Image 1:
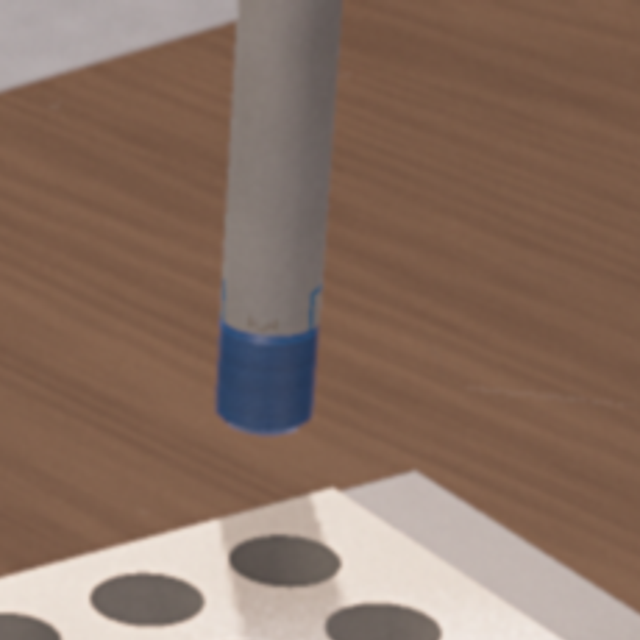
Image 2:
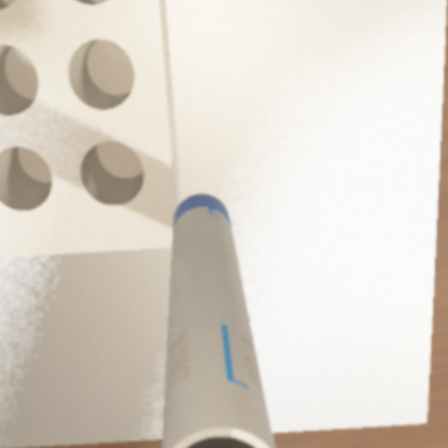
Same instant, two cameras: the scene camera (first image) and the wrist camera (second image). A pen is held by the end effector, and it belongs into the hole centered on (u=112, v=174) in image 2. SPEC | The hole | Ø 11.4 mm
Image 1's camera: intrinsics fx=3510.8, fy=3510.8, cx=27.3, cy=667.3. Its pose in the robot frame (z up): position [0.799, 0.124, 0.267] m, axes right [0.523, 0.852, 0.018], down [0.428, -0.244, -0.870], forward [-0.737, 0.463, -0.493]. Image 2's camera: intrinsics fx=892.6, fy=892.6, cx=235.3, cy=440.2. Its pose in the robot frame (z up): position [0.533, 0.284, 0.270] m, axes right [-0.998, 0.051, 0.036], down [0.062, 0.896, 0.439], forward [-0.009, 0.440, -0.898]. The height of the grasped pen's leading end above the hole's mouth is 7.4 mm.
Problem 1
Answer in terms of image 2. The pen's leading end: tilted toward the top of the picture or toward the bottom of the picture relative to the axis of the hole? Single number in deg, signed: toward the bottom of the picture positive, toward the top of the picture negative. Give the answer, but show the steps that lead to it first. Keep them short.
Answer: Leading end at (201, 221)
50 mm back along its center line: (208, 316)
If it were straight, that would be at (202, 309)
The difference has a component of 7.1 px toward the bottom of the picture
At about 7.71 px/mm, that's 7.1 / 7.71 = 0.9 mm
Its tail end leans asin(0.9 / 50) = 1° that way, so its leading end points toward the top of the picture
Answer: -1

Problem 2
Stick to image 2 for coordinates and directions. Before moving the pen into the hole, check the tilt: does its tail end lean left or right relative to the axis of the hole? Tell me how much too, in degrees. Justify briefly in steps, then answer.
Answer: Leading end at (201, 221)
50 mm back along its center line: (208, 316)
If it were straight, that would be at (202, 309)
The difference has a component of 6.1 px right
At about 8.02 px/mm, that's 6.1 / 8.02 = 0.8 mm
Its tail end leans asin(0.8 / 50) = 1° that way, so its leading end points left
Answer: 1° right

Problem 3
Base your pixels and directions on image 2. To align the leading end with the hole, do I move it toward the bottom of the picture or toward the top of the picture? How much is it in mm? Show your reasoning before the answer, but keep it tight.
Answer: Leading end at (201, 221), hole at (112, 174)
Gap along the axis ≈ 7.4 mm
Pushed straight in, it lands at (201, 212)
Its miss has a component of 39.1 px toward the bottom of the picture
Scale that way ≈ 5.66 px/mm
Offset = 39.1 / 5.66 = 6.9 mm
Answer: 6.9 mm up

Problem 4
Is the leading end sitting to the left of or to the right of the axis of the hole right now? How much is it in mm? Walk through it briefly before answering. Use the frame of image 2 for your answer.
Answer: Leading end at (201, 221), hole at (112, 174)
Gap along the axis ≈ 7.4 mm
Pushed straight in, it lands at (201, 212)
Its miss has a component of 87.9 px right
Scale that way ≈ 5.56 px/mm
Offset = 87.9 / 5.56 = 15.8 mm
Answer: 15.8 mm right
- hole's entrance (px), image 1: (284, 560)
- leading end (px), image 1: (263, 419)
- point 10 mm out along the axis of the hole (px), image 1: (290, 470)
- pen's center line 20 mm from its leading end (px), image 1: (275, 236)
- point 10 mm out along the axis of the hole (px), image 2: (107, 184)
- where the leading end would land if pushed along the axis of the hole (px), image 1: (259, 483)
